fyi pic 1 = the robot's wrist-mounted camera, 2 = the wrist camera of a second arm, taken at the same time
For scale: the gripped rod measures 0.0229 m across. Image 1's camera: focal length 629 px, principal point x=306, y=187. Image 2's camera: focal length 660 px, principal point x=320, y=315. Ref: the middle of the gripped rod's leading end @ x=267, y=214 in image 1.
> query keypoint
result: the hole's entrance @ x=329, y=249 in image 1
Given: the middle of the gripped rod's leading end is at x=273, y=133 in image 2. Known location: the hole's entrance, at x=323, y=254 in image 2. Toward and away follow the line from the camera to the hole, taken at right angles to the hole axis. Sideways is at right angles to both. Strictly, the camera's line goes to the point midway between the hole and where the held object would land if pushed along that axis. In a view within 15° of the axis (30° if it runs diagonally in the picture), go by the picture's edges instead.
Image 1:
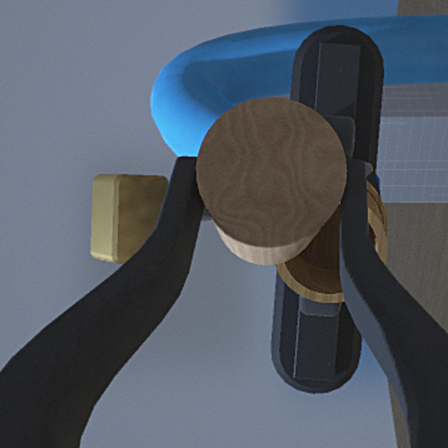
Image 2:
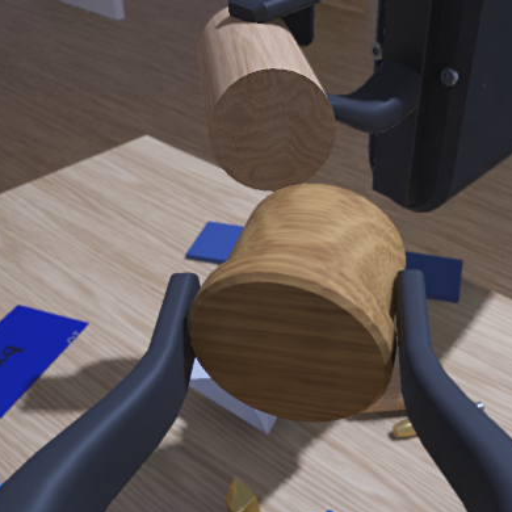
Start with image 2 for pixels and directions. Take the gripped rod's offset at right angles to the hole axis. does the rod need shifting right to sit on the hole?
yes

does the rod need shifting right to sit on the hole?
yes

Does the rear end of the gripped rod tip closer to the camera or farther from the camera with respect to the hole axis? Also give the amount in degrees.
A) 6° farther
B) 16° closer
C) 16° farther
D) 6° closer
C

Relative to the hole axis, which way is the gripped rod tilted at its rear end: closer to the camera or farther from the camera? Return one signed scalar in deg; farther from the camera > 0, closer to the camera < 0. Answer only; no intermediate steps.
16

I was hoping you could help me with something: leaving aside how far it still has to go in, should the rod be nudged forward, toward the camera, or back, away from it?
back

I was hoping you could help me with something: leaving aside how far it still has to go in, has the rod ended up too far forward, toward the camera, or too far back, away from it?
forward

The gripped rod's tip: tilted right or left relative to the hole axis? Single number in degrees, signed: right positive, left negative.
20

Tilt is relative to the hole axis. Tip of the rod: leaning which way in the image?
Right

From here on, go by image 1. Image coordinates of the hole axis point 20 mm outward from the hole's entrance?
x=328, y=278

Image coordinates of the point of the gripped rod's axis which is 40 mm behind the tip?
x=271, y=178

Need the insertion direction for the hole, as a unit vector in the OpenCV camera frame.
[0.05, -0.23, 0.97]

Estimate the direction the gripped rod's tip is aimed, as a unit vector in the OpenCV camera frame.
[-0.08, 0.19, 0.98]

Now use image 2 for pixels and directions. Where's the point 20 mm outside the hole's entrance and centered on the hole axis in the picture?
x=346, y=191

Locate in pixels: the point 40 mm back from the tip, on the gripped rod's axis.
x=250, y=65

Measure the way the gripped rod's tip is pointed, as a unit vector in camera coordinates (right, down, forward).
[0.19, 0.60, -0.78]

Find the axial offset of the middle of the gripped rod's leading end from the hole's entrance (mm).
14 mm

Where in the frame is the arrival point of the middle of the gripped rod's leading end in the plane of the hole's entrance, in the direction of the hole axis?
x=249, y=175

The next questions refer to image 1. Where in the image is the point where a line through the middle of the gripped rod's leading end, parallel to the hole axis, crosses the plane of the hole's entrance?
x=273, y=198
